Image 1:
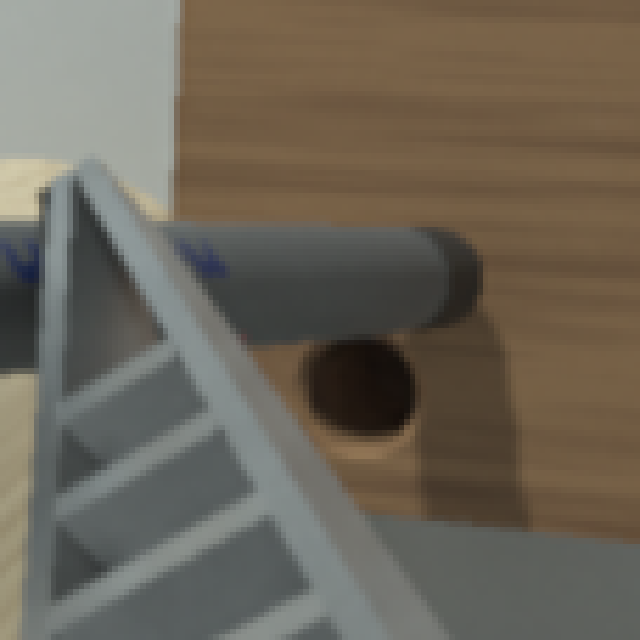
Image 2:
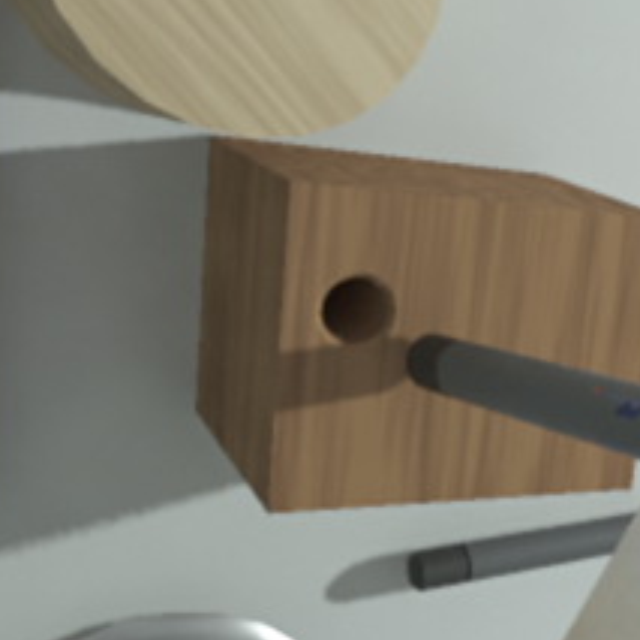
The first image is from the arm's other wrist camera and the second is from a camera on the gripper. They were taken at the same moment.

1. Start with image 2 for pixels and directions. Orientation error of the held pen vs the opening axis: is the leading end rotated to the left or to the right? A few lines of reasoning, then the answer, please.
Leading end at (429, 360)
50 mm back along its center line: (602, 410)
If it were straight, that would be at (571, 467)
The difference has a component of 37.3 px to the right
At about 6.97 px/mm, that's 37.3 / 6.97 = 5.4 mm
Its rear end leans asin(5.4 / 50) = 6° that way, so its leading end points to the left
Final answer: Left
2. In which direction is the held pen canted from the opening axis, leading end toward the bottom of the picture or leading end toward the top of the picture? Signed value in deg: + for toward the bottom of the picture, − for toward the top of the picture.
+8
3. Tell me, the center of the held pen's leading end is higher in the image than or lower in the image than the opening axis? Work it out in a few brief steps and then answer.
Leading end at (429, 360), opening at (357, 311)
Gap along the axis ≈ 2.3 mm
Pushed straight in, it lands at (424, 357)
Its miss has a component of 56.9 px toward the bottom of the picture
Scale that way ≈ 5.96 px/mm
Offset = 56.9 / 5.96 = 9.5 mm
Final answer: Lower
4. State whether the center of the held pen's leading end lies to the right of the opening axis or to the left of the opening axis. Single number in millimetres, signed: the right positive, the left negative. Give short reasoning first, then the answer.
Leading end at (429, 360), opening at (357, 311)
Gap along the axis ≈ 2.3 mm
Pushed straight in, it lands at (424, 357)
Its miss has a component of 61.0 px to the right
Scale that way ≈ 6.16 px/mm
Offset = 61.0 / 6.16 = 9.9 mm
Final answer: +9.9
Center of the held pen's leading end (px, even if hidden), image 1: (437, 277)
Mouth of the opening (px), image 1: (359, 393)
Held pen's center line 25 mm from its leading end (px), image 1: (342, 282)
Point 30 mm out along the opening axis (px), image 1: (285, 448)
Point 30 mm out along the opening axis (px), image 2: (427, 366)
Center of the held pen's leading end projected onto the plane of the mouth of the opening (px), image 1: (442, 275)
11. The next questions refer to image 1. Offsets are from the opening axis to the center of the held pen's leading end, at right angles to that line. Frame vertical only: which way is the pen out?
Toward the top
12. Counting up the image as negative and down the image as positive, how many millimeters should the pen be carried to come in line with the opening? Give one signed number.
+11.5 mm
